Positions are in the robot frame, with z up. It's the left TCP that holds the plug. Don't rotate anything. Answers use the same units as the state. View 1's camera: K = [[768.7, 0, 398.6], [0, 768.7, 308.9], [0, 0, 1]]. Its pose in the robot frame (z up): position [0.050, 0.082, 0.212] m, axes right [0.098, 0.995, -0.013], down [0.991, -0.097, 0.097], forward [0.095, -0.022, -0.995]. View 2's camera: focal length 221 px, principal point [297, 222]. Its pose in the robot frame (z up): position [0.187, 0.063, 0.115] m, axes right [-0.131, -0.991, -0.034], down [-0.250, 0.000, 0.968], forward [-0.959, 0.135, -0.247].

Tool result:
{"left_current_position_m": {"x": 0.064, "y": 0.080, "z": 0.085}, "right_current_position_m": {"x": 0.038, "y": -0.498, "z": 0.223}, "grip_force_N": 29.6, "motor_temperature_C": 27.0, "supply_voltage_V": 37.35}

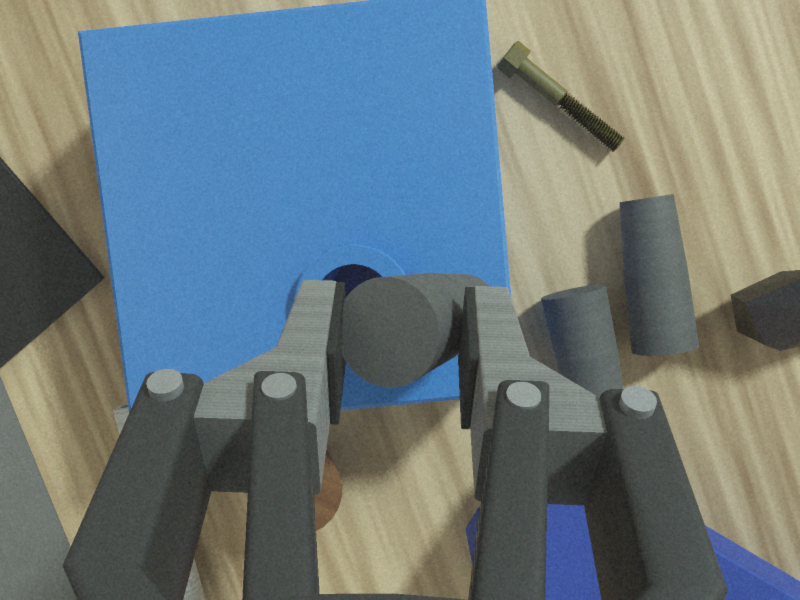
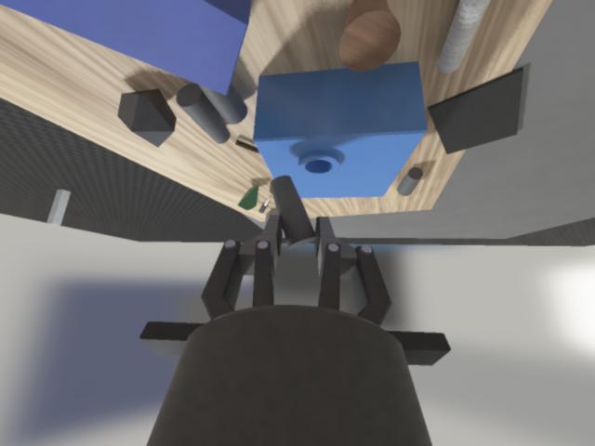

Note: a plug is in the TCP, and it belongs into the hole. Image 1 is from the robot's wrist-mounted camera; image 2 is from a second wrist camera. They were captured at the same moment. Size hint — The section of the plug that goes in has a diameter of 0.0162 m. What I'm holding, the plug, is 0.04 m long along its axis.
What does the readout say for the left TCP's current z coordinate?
0.085 m
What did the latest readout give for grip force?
29.6 N
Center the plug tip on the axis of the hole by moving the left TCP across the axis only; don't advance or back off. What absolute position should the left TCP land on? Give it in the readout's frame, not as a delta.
{"x": 0.062, "y": 0.057, "z": 0.085}
